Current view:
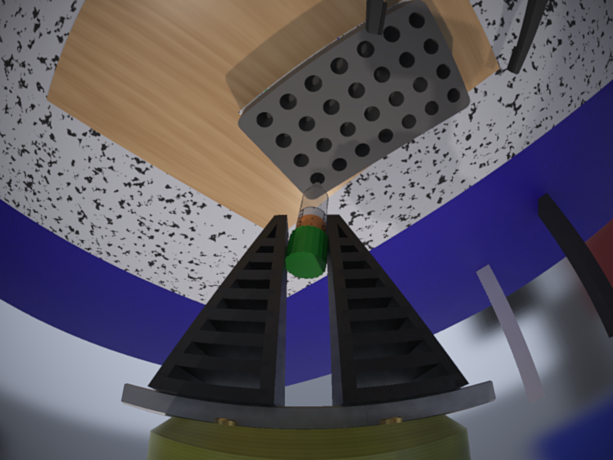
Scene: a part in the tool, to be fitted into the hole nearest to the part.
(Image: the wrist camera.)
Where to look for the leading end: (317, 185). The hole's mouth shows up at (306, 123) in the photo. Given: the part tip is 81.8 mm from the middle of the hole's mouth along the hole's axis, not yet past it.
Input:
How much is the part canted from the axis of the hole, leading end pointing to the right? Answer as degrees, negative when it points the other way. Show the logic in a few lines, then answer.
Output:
Leading end at (317, 185)
30 mm back along its center line: (310, 228)
If it were straight, that would be at (323, 227)
The difference has a component of 12.9 px to the left
At about 2.6 px/mm, that's 12.9 / 2.6 = 5.0 mm
Its rear end leans asin(5.0 / 30) = 10° that way, so its leading end points to the right
Final answer: 10
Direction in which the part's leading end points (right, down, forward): [0.11, -0.67, 0.74]
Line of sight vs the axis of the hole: 21°
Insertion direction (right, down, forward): [-0.05, -0.66, 0.75]
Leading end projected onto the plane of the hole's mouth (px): (308, 123)
